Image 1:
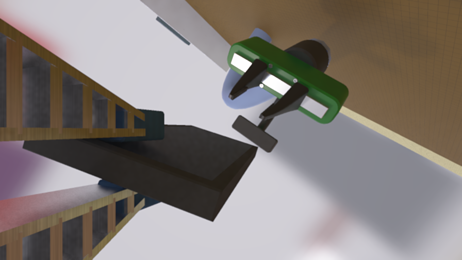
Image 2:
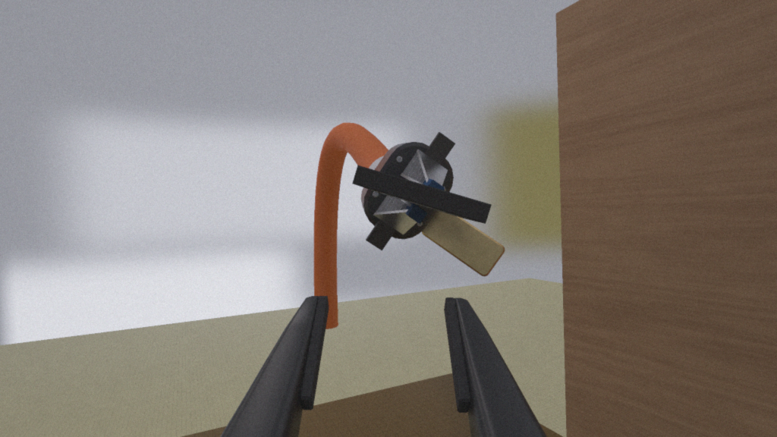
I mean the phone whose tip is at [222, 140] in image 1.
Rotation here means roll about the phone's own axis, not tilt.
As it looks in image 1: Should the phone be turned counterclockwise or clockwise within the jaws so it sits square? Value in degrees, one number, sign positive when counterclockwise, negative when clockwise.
17.5
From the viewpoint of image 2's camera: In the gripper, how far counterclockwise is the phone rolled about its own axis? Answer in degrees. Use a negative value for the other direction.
17.5
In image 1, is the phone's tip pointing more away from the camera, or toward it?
away
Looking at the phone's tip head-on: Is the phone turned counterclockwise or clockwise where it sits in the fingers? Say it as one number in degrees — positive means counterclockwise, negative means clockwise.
17.5
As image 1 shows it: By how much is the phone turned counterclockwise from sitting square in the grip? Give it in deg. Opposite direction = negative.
-17.5
